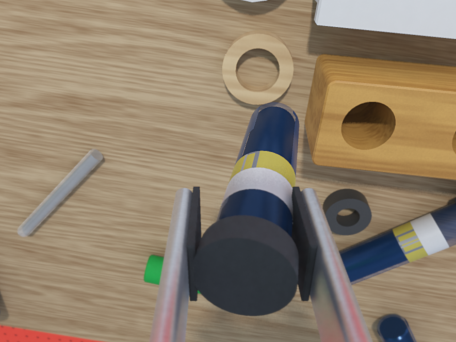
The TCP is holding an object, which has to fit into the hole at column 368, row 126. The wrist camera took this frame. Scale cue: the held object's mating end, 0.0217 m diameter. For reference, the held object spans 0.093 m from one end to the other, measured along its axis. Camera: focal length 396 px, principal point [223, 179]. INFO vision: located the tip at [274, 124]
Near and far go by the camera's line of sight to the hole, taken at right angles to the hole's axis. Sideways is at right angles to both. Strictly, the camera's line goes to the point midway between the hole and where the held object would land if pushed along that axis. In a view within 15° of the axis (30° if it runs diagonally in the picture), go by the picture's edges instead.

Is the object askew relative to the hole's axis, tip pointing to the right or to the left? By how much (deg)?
right, 5°
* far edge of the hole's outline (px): [373, 148]
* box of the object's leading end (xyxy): [252, 103, 296, 144]
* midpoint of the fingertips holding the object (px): [245, 211]
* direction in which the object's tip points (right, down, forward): [0.19, -0.52, 0.83]
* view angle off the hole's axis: 28°
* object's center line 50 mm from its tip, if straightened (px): [276, 185]
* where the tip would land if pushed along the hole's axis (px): [274, 123]
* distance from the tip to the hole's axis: 40.3 mm
